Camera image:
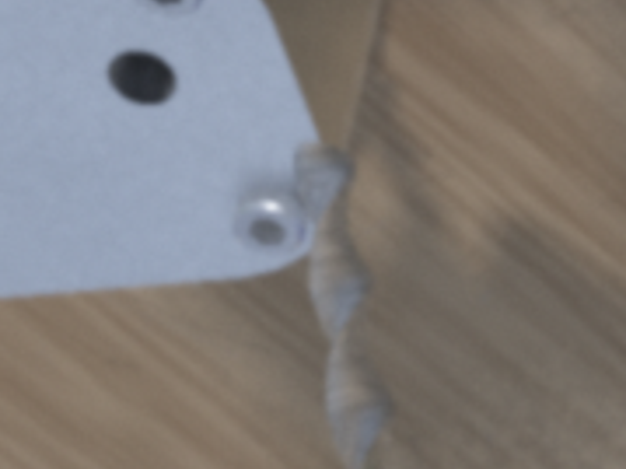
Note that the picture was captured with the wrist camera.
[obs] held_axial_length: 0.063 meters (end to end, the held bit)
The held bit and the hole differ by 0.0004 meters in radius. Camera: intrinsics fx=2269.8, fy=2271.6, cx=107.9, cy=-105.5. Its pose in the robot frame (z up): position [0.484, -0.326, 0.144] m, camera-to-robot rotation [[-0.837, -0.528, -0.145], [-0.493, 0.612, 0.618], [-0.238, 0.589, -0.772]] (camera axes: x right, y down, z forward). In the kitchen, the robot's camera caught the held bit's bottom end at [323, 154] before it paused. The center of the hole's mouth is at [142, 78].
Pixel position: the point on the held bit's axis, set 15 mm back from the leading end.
[347, 316]
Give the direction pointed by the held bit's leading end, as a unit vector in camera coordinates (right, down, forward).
[-0.02, -0.56, 0.83]
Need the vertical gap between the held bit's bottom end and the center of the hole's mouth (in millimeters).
1.9
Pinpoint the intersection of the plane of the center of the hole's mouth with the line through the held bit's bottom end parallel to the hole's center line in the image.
[327, 135]
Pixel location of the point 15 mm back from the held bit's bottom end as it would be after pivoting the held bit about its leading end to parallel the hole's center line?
[282, 321]
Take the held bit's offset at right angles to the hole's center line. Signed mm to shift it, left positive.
12.9 mm
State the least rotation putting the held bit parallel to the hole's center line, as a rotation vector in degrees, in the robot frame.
[-10, 11, 0]
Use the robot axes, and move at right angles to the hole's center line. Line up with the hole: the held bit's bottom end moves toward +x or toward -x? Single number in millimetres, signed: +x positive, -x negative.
12.2
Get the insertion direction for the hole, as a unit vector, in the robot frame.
[0.00, 0.00, -1.00]
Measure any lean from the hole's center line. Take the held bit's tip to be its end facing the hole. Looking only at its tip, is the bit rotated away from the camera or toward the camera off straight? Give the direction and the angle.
Away from the camera, 6°
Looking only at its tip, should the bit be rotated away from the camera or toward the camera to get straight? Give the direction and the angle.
Toward the camera, 6°
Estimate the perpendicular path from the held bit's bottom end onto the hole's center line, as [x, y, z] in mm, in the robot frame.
[12.2, 4.4, 0.0]
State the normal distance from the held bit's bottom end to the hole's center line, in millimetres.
12.9
